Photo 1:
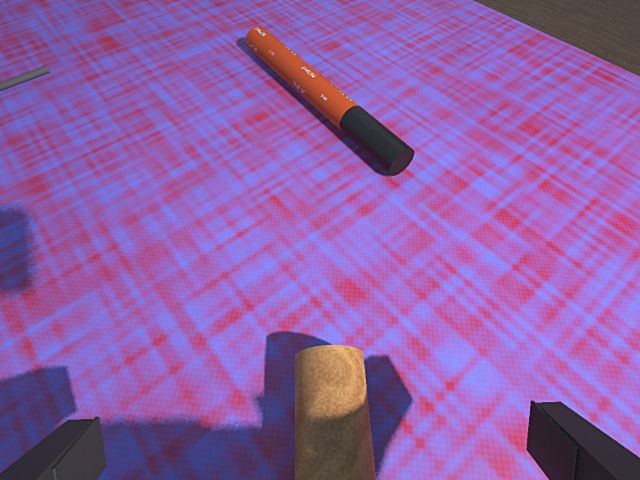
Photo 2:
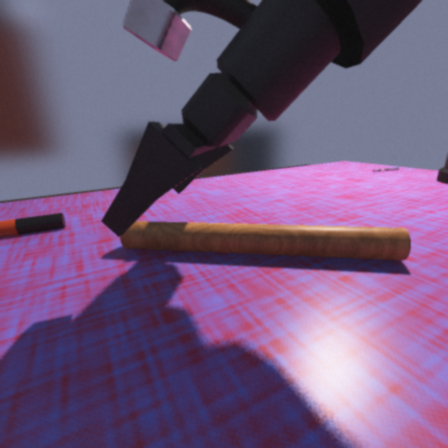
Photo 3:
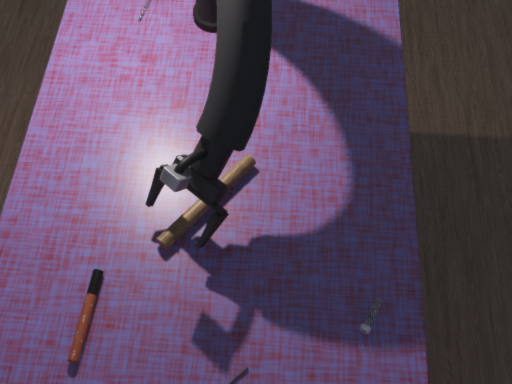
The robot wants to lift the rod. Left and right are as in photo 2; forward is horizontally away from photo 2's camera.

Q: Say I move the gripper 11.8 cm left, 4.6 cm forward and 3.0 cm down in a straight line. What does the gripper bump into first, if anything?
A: Nothing
